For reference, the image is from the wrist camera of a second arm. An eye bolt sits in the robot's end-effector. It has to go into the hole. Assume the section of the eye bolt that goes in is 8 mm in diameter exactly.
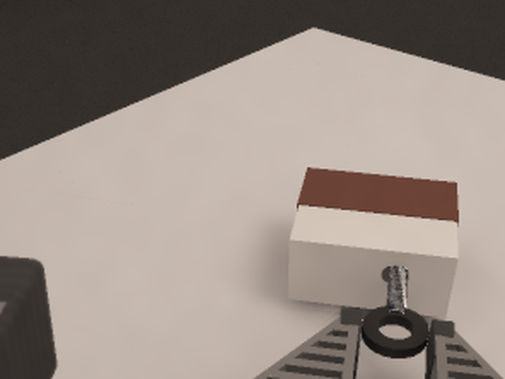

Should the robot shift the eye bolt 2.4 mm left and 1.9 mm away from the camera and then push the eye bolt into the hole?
Yes. It's already straight, so go ahead.
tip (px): (398, 271)
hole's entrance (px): (392, 274)
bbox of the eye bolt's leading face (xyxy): [389, 263, 408, 279]
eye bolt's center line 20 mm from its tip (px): (396, 302)
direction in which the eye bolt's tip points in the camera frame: [0.16, -0.61, 0.78]
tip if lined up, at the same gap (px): (392, 275)
